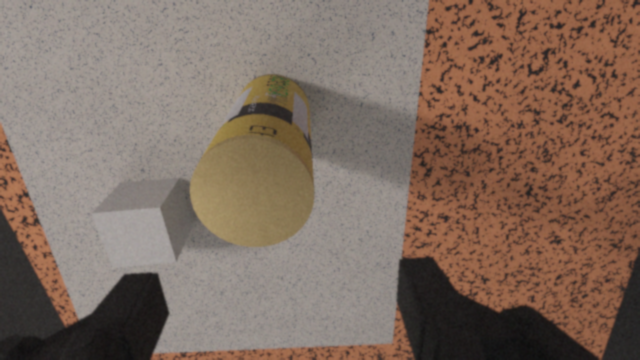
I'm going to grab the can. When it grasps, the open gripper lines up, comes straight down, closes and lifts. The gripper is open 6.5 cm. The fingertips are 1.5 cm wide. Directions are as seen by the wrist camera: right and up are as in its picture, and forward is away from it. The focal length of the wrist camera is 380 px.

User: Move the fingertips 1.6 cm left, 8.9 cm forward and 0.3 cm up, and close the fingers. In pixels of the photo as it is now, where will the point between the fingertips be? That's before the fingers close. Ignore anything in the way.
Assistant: (268, 231)

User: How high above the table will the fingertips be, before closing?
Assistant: 11.4 cm

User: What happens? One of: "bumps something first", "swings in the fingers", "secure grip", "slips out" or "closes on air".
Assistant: slips out

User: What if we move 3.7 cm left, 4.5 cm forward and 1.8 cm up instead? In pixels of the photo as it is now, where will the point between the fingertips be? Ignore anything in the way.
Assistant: (200, 210)

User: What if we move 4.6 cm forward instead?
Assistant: (292, 254)
